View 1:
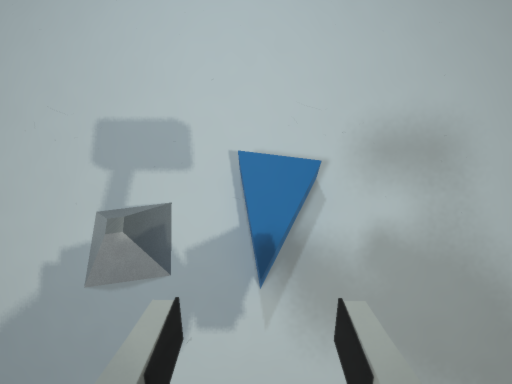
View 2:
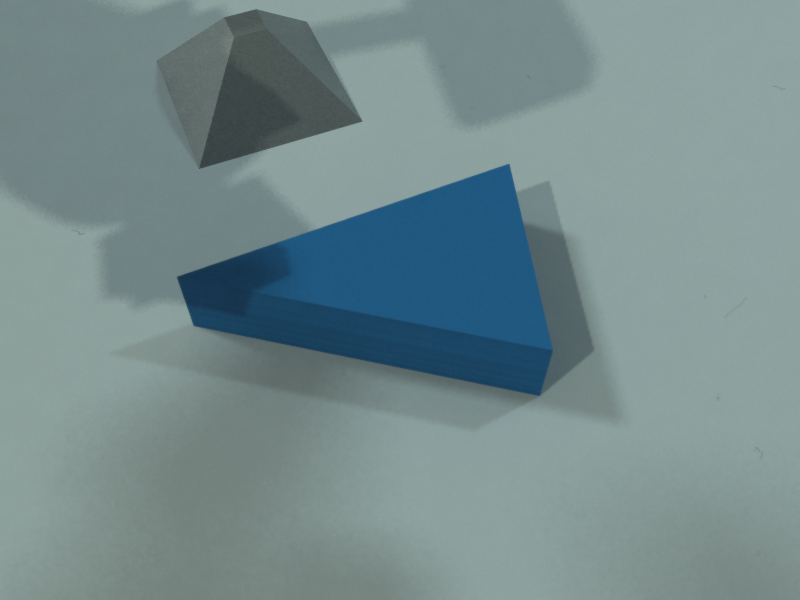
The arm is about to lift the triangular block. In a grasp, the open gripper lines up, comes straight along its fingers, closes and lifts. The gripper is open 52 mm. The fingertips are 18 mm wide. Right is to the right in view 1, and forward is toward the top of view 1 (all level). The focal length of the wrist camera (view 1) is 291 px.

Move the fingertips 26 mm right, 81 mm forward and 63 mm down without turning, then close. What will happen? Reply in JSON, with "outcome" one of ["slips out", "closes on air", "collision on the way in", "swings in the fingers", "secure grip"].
{"outcome": "collision on the way in"}

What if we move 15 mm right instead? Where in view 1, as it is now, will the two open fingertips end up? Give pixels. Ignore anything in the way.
(226, 318) and (380, 319)

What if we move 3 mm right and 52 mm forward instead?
(204, 188) and (325, 188)

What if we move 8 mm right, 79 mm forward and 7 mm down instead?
(221, 149) and (326, 149)
